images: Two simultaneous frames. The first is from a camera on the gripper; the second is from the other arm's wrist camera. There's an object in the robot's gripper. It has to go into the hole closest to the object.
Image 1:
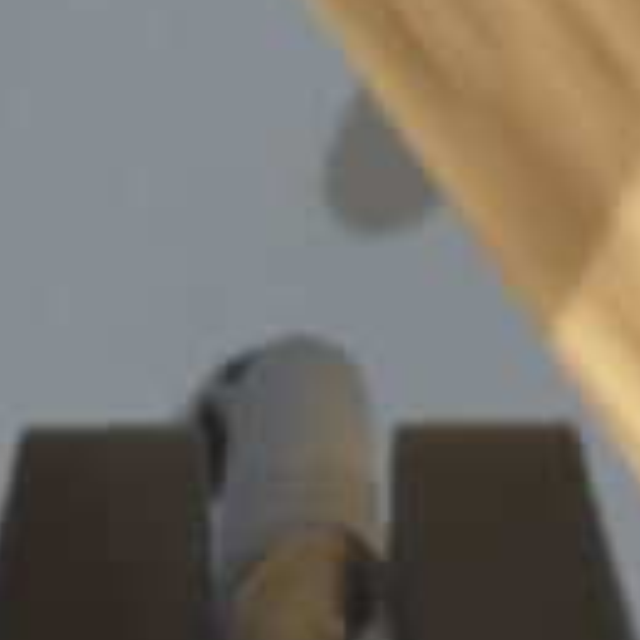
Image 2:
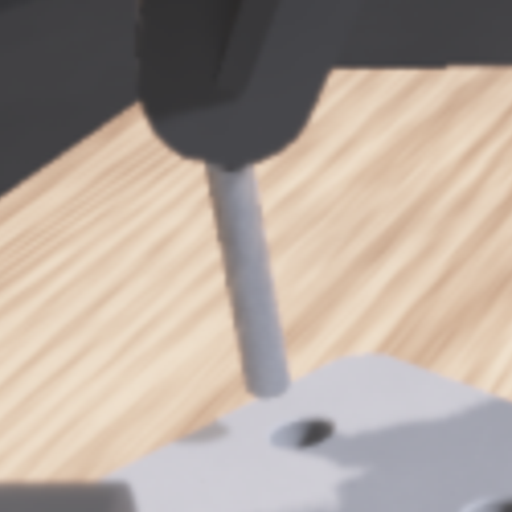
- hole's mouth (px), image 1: (285, 432)
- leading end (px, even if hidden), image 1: (300, 398)
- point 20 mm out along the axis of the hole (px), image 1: (349, 563)
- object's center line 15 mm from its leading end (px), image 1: (301, 498)
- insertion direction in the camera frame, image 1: [-0.12, -0.06, 0.99]
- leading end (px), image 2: (268, 388)
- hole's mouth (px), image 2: (300, 431)
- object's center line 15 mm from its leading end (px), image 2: (246, 263)
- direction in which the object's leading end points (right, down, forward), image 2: [0.13, 0.89, 0.45]
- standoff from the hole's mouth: 5.6 mm
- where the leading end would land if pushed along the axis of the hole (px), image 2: (277, 435)
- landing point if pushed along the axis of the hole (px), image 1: (285, 370)

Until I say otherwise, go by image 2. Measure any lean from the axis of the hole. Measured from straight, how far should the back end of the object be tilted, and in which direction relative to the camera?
6.0°, away from the camera

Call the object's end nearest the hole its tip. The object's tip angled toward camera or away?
away

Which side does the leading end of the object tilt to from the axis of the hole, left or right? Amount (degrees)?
0.7° left
